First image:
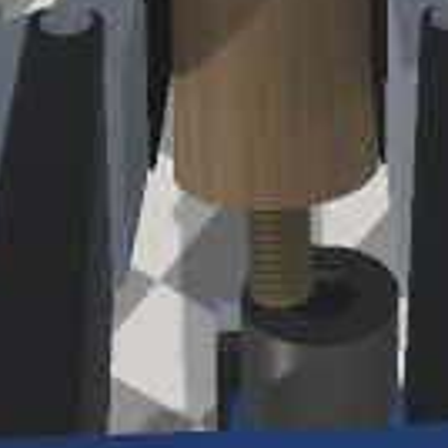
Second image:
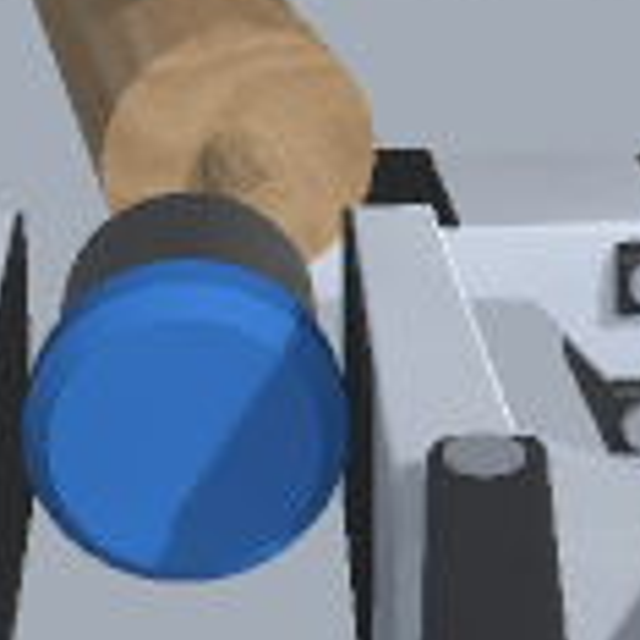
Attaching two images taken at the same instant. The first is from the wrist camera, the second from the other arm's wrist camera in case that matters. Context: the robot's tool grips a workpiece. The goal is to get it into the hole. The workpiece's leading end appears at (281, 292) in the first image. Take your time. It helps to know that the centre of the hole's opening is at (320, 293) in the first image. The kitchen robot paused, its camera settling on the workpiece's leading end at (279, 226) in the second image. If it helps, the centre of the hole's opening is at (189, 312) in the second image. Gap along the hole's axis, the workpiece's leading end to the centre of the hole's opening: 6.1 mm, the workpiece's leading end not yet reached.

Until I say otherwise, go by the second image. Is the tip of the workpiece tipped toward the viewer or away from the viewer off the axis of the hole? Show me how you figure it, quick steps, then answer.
Tip at (279, 226)
50 mm back along its center line: (171, 44)
If it were straight, that would be at (268, 55)
The difference has a component of 14.8 px toward the viewer
At about 9.63 px/mm, that's 14.8 / 9.63 = 1.5 mm
Its rear end leans asin(1.5 / 50) = 2° that way, so its tip points away from the viewer
Answer: away

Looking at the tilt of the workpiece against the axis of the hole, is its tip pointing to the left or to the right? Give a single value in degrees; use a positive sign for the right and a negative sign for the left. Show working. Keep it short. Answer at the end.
Tip at (279, 226)
50 mm back along its center line: (171, 44)
If it were straight, that would be at (268, 55)
The difference has a component of 96.4 px to the left
At about 9.98 px/mm, that's 96.4 / 9.98 = 9.7 mm
Its rear end leans asin(9.7 / 50) = 11° that way, so its tip points to the right
Answer: 11

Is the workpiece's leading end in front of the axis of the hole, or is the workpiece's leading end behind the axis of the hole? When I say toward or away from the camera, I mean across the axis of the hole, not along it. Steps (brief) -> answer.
The second image: tip at (279, 226), hole at (189, 312)
The first image: tip at (281, 292), hole at (320, 293)
Let g be the gap along the axis, d the offset away from the second image's camera, and s the offset to the right in the second image
s ≈ 7.4 mm
In the second image it looks 7.2 mm out along the axis: 0.37 g - 0.93 d + 0.04 s = 7.2
In the first image it looks 0.2 mm out along the axis: 0.79 g + 0.01 d - 0.61 s = 0.2
Solving: g = 6.0 mm, d = -5.0 mm
Answer: in front

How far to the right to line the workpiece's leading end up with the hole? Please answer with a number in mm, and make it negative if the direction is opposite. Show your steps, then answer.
Tip at (279, 226), hole at (189, 312)
Gap along the axis ≈ 6.1 mm
Pushed straight in, it lands at (281, 252)
Its miss has a component of 92.6 px to the right
Scale that way ≈ 12.43 px/mm
Offset = 92.6 / 12.43 = 7.4 mm
Answer: -7.4
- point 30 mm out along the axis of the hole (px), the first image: (322, 90)
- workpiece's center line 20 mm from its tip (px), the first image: (276, 137)
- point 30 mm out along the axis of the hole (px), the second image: (192, 189)
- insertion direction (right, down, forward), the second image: [0.09, 0.30, -0.95]
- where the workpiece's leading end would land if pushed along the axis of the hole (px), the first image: (281, 332)

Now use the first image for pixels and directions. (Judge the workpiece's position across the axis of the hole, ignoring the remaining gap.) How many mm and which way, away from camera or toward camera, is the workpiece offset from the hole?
7.4 mm toward the camera.

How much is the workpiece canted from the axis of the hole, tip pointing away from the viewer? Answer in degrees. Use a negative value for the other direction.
-11
